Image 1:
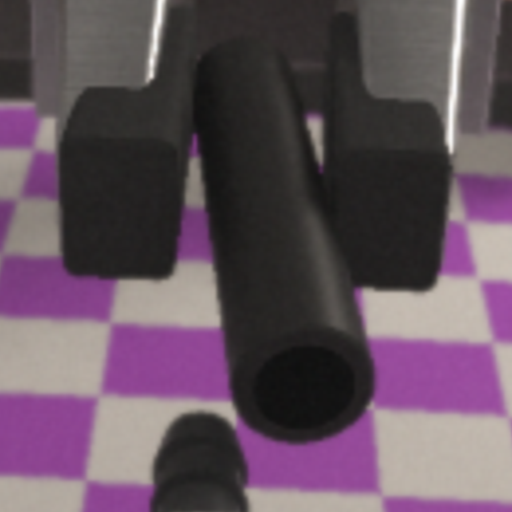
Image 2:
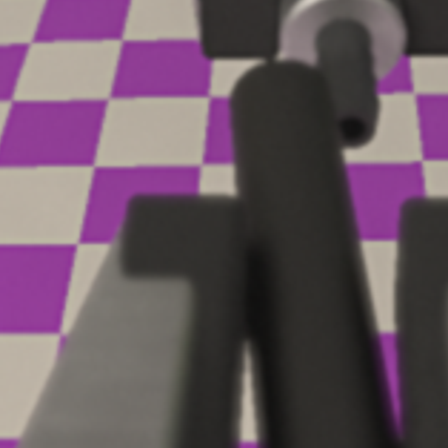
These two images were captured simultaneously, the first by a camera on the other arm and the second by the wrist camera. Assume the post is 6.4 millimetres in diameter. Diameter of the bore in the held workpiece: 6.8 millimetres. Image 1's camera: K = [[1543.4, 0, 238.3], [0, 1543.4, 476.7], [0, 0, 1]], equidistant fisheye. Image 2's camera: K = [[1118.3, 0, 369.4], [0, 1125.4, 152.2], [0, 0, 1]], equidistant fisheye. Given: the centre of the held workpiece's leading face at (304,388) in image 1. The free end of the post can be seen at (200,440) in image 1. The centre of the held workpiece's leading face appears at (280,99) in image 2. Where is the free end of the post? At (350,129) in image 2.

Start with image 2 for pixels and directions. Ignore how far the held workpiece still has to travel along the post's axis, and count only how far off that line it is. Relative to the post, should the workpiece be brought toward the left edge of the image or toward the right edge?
It should be brought toward the right edge.
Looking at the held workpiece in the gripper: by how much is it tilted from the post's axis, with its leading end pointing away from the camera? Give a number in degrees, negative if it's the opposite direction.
-1
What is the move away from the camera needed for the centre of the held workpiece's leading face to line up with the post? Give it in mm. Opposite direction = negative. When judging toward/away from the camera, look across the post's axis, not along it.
+4.4
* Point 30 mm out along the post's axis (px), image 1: (204,219)
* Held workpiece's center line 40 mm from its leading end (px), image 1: (250,124)
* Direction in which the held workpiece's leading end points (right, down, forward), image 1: [0.08, 0.62, -0.78]
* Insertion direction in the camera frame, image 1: [0.01, 0.63, -0.78]
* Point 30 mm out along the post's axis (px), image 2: (373,373)
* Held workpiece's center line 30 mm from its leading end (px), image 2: (314,345)
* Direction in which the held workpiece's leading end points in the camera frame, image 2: [-0.14, -0.64, 0.76]
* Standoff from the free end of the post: 0.5 mm
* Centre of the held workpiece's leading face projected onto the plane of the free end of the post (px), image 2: (280,96)
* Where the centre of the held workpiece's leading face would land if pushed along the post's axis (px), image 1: (304,392)
